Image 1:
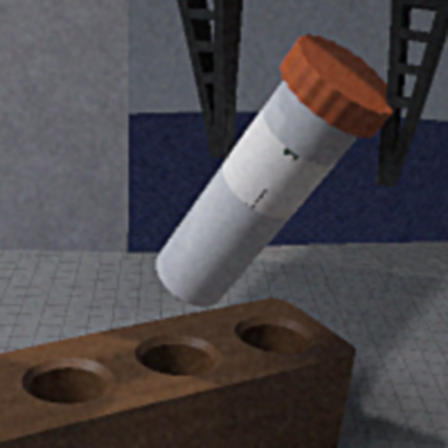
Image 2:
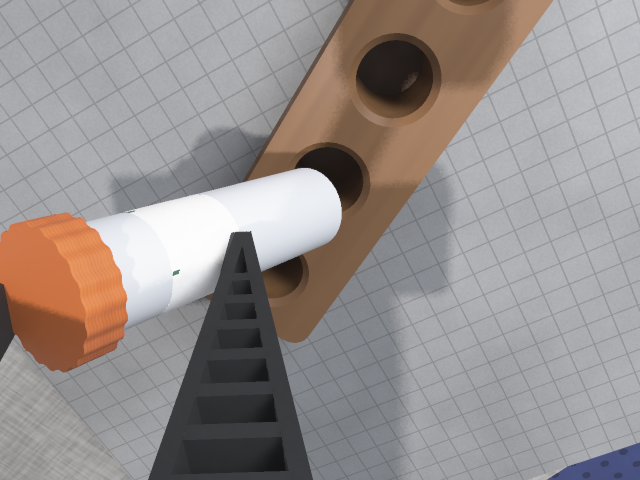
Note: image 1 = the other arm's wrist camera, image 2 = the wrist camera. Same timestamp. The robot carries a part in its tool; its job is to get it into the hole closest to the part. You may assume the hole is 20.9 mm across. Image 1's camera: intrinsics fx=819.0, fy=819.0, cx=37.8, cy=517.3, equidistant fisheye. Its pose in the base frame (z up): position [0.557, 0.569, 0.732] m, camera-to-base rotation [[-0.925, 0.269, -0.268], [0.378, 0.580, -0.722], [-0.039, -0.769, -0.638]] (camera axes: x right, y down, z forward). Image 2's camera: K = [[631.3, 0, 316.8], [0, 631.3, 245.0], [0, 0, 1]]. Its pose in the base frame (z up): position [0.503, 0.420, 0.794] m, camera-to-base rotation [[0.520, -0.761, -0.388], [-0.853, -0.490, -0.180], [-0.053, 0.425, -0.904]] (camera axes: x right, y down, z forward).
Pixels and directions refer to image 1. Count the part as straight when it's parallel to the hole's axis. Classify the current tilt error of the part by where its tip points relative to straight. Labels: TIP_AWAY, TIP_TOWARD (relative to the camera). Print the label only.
TIP_AWAY
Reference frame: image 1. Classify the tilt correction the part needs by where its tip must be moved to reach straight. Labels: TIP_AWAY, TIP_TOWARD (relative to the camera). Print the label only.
TIP_TOWARD
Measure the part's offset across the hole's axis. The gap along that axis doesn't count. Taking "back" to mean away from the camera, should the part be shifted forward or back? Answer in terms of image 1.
back
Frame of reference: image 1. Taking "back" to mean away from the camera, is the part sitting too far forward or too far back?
too far forward
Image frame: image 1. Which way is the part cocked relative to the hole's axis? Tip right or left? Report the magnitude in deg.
left, 25.6°
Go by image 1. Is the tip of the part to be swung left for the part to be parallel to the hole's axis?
no
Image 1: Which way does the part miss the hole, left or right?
right
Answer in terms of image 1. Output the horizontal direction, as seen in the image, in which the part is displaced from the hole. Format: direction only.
right
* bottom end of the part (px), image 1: (188, 279)
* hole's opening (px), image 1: (178, 354)
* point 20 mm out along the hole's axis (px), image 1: (181, 290)
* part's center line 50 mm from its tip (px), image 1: (289, 148)
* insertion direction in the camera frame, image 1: [0.04, 0.77, 0.64]
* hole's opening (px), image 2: (327, 184)
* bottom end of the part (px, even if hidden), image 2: (310, 207)
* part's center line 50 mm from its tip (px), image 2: (155, 259)
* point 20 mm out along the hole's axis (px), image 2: (324, 209)
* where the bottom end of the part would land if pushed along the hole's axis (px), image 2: (315, 174)
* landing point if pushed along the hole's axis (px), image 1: (183, 361)
